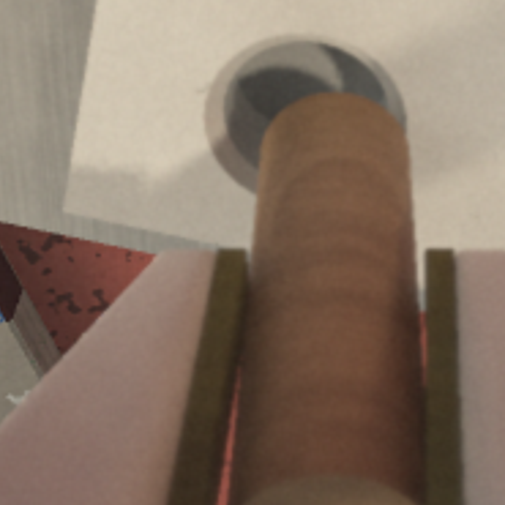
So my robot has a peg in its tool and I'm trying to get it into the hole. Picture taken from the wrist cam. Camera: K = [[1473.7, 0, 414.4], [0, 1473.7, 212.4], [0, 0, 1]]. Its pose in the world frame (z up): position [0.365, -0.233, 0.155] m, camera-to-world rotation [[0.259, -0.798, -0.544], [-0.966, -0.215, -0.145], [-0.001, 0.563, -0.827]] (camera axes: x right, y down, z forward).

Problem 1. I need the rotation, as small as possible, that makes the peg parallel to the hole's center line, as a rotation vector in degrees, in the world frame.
[-2, -1, 0]
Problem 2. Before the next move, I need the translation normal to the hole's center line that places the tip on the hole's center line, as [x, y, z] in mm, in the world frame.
[2.3, 3.1, 0.0]
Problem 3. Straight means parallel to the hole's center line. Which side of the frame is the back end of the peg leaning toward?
Right
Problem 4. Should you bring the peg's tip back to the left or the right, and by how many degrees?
The right, 2°
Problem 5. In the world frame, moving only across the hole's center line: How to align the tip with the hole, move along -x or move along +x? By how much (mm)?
+x, 2.3 mm
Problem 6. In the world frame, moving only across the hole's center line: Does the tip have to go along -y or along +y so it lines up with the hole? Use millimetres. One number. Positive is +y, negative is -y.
3.1
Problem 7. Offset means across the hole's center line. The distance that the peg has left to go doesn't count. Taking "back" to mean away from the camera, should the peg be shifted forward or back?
forward
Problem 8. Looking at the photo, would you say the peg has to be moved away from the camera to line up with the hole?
No
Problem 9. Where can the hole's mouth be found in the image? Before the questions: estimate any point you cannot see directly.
(305, 124)
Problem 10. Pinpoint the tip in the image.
(335, 157)
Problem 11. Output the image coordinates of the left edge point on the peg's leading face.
(260, 151)
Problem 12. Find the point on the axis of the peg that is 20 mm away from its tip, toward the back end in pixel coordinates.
(333, 303)
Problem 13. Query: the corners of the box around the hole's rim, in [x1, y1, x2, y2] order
[221, 50, 388, 193]
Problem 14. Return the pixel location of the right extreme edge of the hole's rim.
(388, 133)
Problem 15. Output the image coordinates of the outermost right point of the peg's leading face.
(409, 163)
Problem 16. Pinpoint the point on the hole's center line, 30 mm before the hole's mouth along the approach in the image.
(276, 360)
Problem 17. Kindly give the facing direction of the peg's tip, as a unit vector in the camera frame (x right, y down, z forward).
[-0.04, -0.55, 0.83]
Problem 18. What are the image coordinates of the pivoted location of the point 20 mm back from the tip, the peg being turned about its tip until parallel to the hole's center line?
(322, 305)
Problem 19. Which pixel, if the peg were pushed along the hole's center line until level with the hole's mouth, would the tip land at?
(335, 154)
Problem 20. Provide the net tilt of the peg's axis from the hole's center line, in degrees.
2°
